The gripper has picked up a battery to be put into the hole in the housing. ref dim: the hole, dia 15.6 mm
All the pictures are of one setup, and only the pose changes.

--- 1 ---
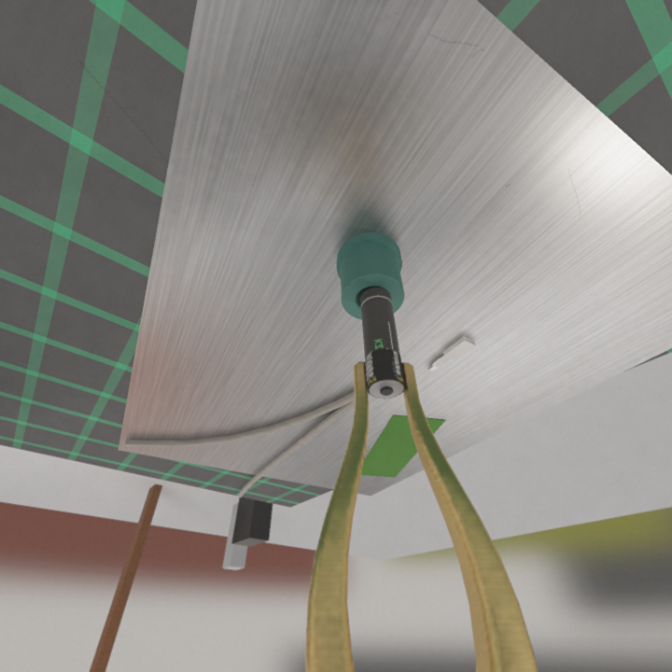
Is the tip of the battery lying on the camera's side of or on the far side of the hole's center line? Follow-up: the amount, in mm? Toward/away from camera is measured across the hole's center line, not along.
Camera's side, 2.2 mm
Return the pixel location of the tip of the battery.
(375, 298)
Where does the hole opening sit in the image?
(372, 299)

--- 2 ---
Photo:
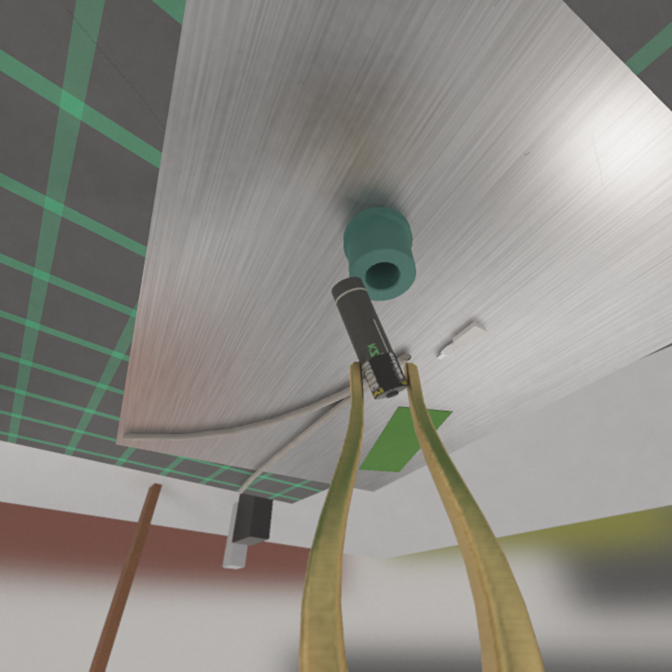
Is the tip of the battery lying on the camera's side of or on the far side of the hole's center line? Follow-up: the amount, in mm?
Camera's side, 3.4 mm
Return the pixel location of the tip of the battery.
(346, 286)
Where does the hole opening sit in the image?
(382, 277)

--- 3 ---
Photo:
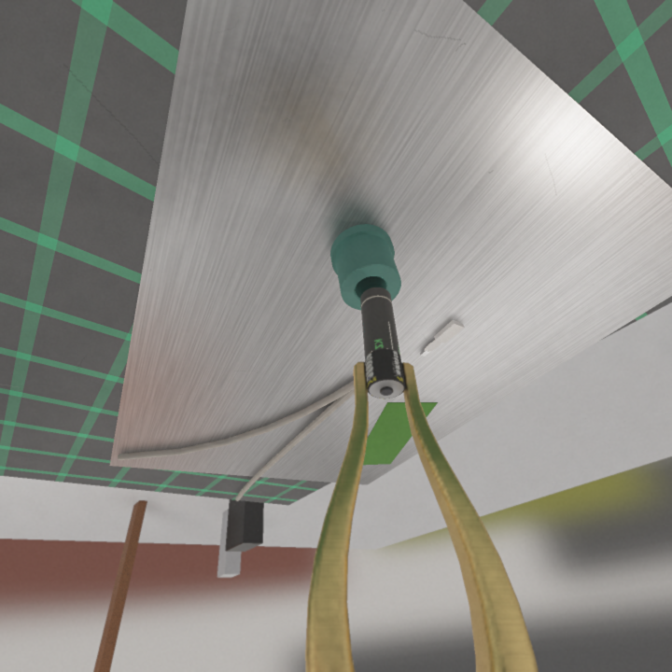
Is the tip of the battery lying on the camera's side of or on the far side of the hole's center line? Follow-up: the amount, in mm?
Camera's side, 2.7 mm
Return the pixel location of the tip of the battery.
(375, 298)
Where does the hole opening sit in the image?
(371, 289)

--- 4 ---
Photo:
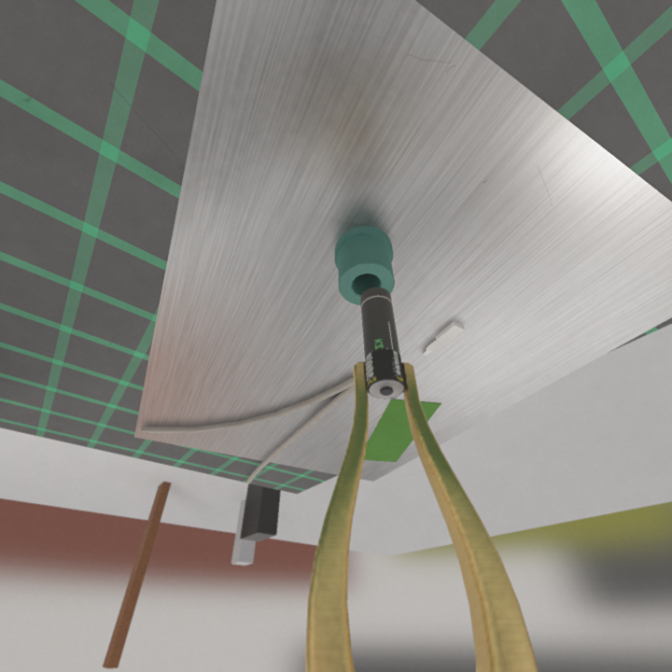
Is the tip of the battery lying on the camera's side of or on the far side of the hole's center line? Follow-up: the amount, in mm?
Camera's side, 11.2 mm
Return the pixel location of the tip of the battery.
(375, 298)
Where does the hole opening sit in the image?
(366, 285)

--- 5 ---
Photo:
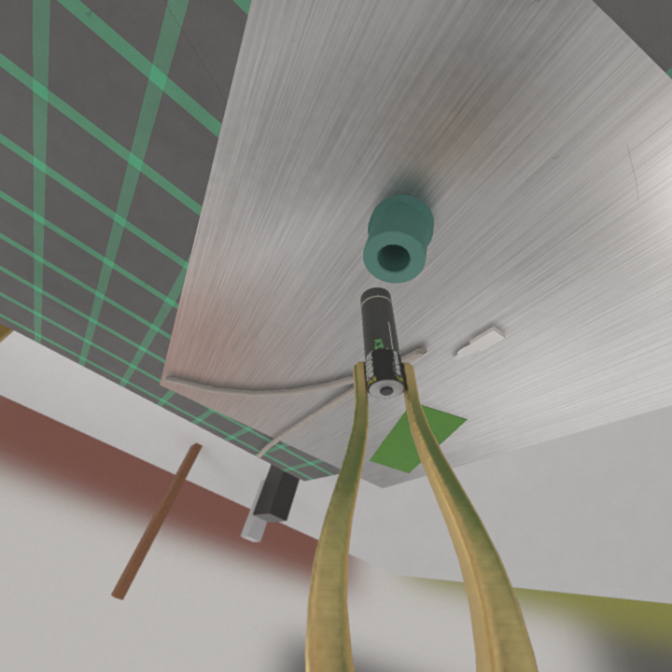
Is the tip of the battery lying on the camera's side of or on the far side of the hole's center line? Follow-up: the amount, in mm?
Far side, 9.3 mm
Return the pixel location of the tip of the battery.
(375, 298)
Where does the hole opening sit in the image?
(393, 259)

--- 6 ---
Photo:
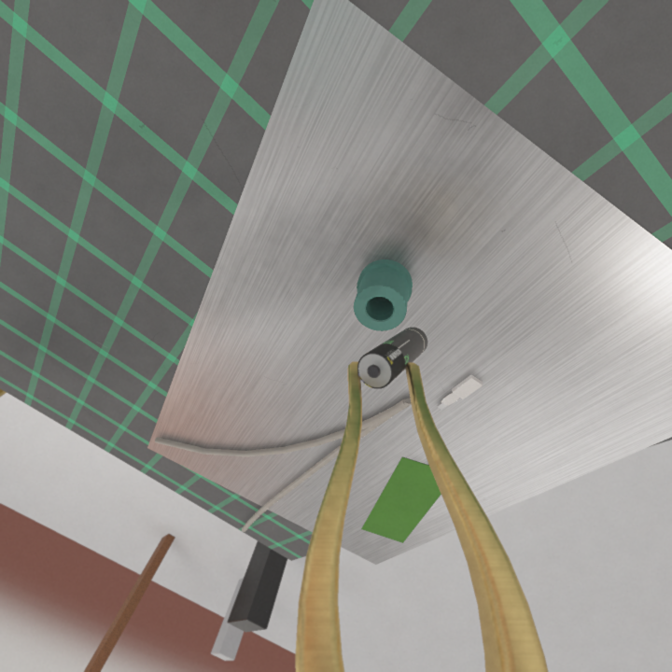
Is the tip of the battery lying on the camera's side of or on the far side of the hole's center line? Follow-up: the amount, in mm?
Camera's side, 0.8 mm
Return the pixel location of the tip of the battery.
(413, 341)
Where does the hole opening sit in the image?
(379, 309)

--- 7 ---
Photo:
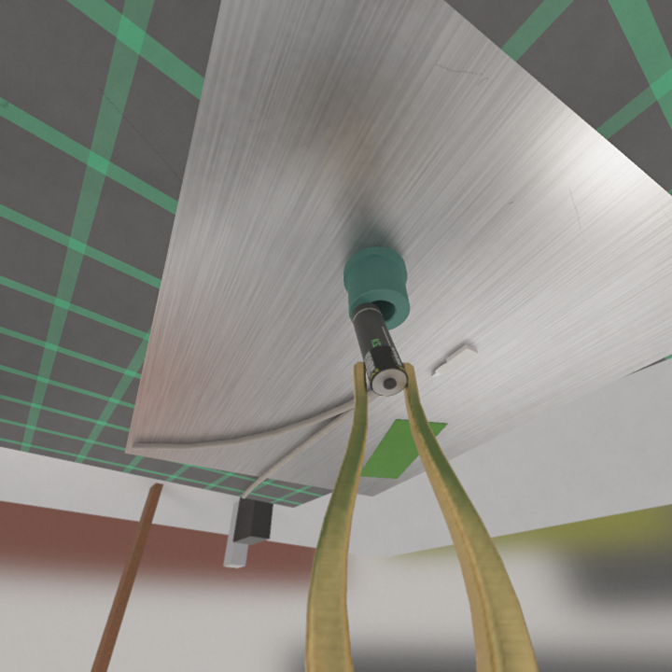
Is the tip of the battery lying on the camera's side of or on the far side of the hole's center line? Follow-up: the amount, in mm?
Camera's side, 1.3 mm
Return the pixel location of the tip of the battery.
(365, 315)
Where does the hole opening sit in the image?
(379, 312)

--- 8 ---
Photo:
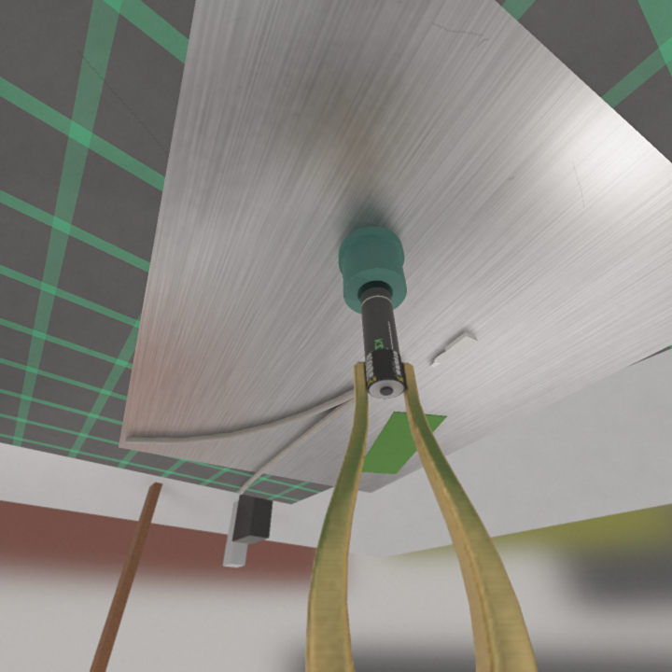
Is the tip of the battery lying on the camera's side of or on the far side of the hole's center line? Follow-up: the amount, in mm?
0.0 mm
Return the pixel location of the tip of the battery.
(375, 298)
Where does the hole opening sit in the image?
(375, 294)
